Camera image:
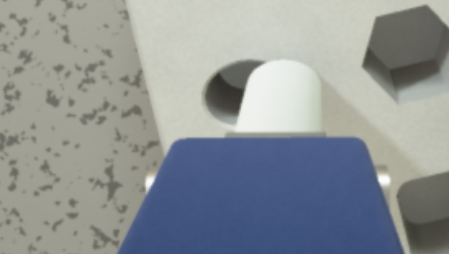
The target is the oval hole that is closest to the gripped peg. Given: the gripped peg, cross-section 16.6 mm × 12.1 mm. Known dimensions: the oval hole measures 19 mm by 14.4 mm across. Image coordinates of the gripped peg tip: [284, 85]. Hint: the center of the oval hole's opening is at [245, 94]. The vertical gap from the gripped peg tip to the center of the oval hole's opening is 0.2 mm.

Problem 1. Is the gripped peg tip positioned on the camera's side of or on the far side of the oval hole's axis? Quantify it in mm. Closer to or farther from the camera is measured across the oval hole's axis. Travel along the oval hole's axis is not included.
Camera's side, 4 mm

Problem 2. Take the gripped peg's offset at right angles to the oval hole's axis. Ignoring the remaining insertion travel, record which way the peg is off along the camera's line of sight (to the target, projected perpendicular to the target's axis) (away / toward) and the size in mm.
Toward, 4 mm

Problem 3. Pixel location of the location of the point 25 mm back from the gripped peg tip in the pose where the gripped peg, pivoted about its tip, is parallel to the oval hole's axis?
[278, 126]

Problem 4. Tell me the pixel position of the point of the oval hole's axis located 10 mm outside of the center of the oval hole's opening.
[241, 110]

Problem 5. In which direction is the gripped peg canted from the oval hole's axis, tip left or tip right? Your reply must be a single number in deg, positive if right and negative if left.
0

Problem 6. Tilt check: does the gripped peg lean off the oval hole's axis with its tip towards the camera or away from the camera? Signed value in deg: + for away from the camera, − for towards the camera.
1

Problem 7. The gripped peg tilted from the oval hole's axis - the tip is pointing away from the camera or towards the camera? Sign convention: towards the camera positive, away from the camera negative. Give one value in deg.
-1

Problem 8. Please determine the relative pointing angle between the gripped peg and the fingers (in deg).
2°

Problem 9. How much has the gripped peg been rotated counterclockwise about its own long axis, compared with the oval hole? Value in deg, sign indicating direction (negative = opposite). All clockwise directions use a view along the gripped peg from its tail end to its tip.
-14

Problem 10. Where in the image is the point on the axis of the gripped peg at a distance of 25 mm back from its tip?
[279, 125]

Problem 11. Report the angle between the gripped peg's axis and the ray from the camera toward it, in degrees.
18°
